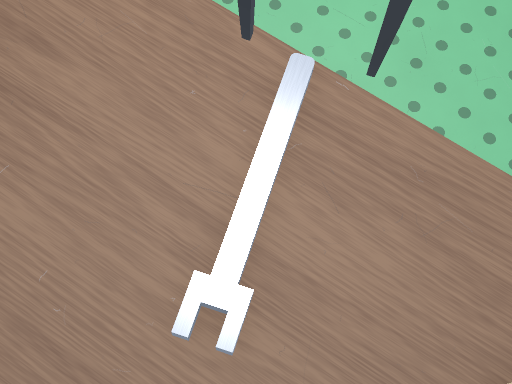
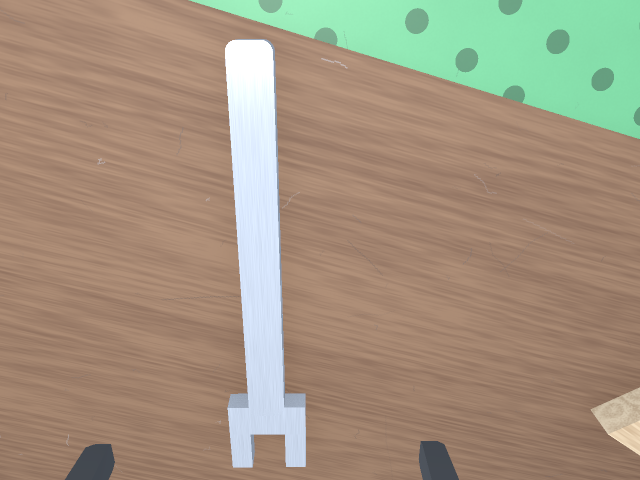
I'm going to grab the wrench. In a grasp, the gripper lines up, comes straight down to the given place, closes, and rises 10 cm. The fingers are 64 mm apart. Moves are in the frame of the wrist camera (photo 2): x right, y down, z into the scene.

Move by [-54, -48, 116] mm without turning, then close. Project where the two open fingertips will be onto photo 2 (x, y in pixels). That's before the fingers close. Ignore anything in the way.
[100, 232] and [246, 231]

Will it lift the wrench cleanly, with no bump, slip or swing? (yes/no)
no
